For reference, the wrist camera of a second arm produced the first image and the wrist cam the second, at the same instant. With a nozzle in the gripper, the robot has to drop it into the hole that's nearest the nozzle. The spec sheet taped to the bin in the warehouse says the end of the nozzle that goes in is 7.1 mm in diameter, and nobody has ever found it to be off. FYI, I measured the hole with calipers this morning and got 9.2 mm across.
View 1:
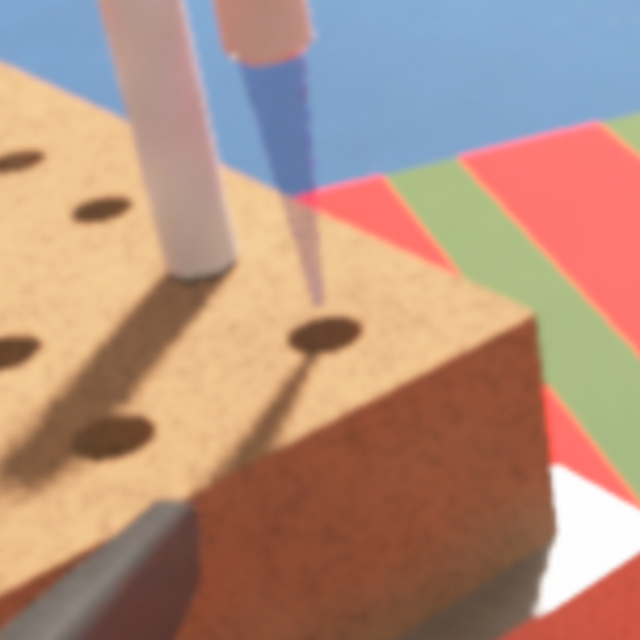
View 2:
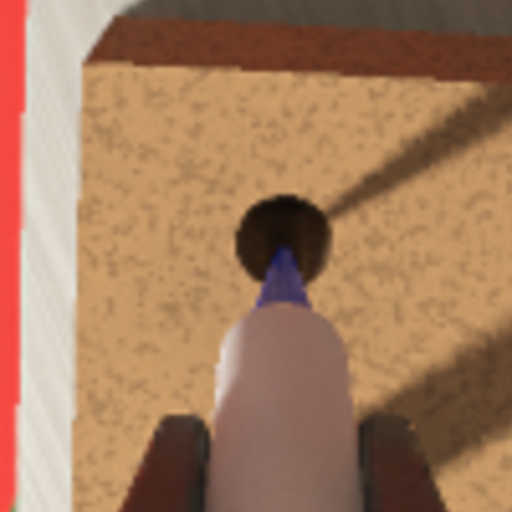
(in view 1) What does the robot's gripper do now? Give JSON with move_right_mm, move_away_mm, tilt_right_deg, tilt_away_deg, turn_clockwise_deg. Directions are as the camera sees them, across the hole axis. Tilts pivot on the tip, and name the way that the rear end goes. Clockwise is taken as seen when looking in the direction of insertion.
{"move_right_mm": 0.0, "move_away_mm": -0.2, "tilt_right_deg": 0, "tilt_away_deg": 0, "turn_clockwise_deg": 0}
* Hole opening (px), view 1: [325, 335]
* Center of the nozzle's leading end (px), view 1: [319, 304]
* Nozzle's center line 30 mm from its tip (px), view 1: [271, 59]
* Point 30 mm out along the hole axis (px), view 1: [278, 95]
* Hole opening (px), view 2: [284, 242]
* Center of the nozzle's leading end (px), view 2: [283, 255]
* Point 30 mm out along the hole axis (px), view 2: [284, 339]
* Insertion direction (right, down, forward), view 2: [0.00, -0.23, 0.97]
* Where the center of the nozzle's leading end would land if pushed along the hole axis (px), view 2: [283, 244]
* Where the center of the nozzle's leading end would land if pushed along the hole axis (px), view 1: [324, 334]
